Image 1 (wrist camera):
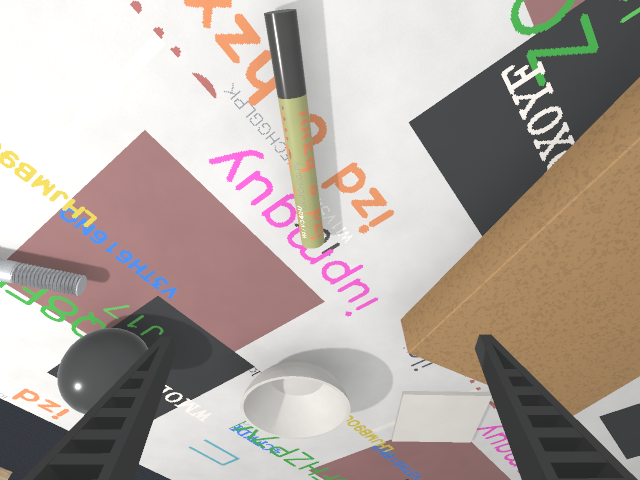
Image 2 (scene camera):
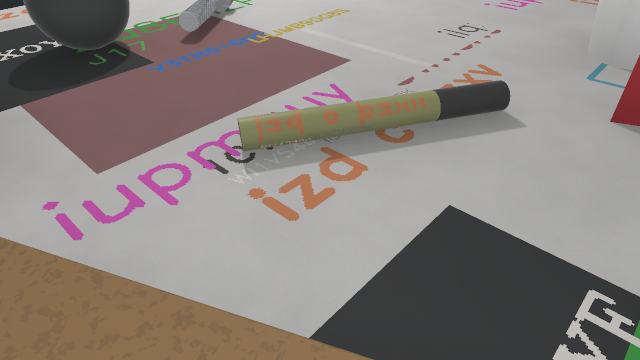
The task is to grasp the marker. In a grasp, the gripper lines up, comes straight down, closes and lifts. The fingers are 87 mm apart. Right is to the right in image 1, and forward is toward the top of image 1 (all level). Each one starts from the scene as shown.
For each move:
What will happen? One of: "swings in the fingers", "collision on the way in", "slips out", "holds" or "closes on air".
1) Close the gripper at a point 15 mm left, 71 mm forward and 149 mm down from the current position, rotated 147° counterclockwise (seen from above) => slips out
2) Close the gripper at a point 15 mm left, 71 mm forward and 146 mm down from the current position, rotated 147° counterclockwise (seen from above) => slips out
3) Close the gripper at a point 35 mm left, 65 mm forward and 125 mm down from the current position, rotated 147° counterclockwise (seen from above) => closes on air
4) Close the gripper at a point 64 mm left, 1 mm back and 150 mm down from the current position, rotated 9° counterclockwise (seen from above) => collision on the way in
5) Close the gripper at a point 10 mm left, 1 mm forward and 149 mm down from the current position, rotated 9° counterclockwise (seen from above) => holds
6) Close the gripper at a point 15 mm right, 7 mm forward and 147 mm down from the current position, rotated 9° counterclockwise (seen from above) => holds
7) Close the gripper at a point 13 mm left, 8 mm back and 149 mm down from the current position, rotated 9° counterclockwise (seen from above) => holds
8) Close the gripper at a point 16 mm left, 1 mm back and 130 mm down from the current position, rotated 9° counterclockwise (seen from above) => closes on air
